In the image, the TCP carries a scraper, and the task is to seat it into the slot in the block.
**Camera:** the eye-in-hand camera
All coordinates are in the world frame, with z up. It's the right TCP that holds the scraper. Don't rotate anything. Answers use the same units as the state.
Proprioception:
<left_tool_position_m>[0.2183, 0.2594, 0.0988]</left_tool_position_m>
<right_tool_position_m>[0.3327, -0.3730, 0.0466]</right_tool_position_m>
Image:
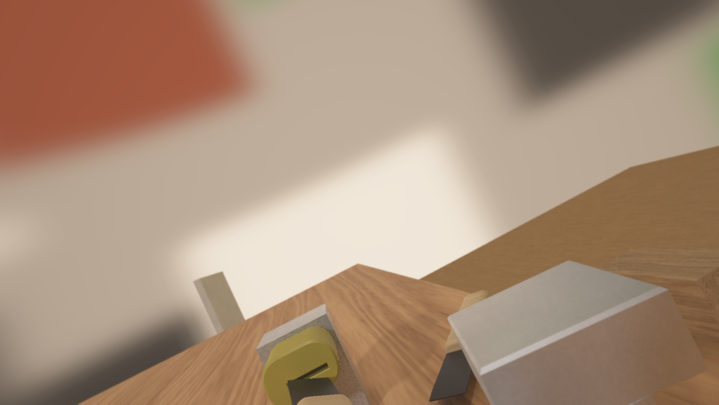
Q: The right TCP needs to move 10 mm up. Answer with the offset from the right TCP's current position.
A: [0.0000, 0.0000, 0.0100]
